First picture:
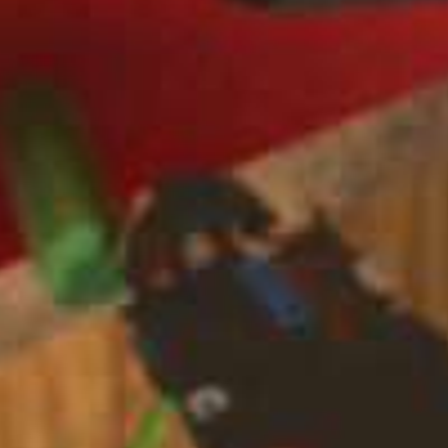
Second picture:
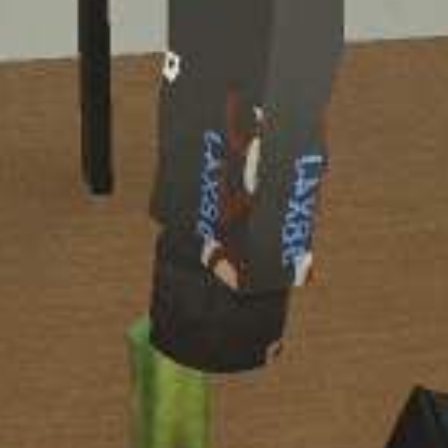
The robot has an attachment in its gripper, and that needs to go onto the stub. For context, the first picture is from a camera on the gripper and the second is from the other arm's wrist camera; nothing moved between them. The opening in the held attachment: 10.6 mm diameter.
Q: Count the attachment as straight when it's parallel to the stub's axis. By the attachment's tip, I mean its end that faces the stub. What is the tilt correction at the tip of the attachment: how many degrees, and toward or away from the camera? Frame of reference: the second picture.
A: 5° toward the camera

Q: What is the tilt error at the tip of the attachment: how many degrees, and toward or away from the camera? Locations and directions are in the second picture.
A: 5° away from the camera

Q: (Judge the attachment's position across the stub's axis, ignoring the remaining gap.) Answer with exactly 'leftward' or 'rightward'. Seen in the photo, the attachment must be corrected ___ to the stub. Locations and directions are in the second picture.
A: leftward

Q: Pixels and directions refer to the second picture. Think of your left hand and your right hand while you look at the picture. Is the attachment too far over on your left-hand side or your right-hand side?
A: It's too far over on the right-hand side.

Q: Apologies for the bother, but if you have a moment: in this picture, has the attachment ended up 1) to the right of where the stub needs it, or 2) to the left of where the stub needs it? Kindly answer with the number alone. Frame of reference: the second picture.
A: 1

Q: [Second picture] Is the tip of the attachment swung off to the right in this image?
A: No.

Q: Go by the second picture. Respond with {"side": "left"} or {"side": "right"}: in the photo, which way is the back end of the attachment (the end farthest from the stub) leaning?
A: {"side": "right"}

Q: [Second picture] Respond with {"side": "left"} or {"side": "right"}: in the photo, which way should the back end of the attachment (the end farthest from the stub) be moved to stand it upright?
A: {"side": "left"}

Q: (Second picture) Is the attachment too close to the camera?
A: Yes.
